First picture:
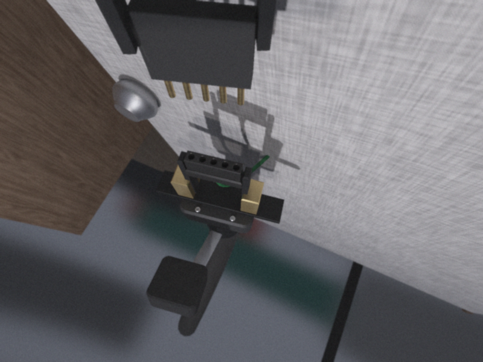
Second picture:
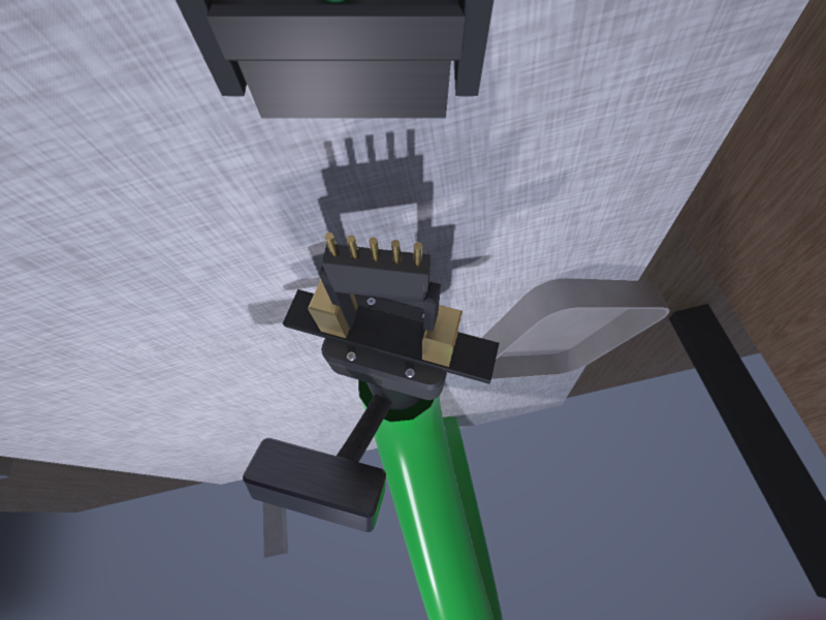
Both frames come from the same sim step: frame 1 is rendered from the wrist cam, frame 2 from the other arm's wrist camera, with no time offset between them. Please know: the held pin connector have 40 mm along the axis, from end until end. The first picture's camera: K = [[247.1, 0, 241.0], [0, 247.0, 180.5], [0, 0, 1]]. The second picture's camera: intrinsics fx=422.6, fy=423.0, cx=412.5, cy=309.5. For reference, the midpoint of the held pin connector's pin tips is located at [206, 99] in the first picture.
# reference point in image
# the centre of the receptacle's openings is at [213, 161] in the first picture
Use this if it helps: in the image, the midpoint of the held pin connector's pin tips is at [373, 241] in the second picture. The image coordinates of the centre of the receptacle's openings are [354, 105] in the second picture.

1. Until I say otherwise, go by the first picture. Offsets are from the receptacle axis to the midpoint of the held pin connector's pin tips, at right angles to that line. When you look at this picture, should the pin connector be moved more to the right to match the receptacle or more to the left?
left
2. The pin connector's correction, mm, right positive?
-2.0 mm
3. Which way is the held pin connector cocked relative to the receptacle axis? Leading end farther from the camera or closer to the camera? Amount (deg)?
1° closer
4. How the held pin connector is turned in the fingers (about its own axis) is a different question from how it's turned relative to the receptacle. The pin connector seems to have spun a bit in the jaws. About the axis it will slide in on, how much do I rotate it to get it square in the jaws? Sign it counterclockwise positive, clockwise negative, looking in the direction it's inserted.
9°
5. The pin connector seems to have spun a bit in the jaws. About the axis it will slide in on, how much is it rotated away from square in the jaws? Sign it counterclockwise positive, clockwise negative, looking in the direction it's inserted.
-9°
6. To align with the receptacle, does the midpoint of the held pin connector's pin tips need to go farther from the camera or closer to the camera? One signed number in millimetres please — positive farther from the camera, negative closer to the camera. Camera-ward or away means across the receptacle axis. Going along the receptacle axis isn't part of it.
-1.5
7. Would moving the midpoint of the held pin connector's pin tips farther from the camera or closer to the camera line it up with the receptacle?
closer
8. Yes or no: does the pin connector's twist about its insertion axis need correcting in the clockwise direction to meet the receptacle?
Yes
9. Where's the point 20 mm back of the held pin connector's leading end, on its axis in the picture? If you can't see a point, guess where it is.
[200, 62]
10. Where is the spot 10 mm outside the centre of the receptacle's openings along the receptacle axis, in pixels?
[212, 154]
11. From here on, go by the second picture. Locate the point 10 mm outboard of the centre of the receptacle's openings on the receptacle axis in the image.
[360, 139]
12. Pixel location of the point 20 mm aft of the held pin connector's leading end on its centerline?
[378, 267]
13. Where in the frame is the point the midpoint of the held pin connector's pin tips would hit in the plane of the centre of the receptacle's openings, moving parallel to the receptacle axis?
[350, 98]
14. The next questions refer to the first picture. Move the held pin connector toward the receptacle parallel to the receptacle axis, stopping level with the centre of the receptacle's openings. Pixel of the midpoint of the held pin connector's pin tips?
[216, 159]
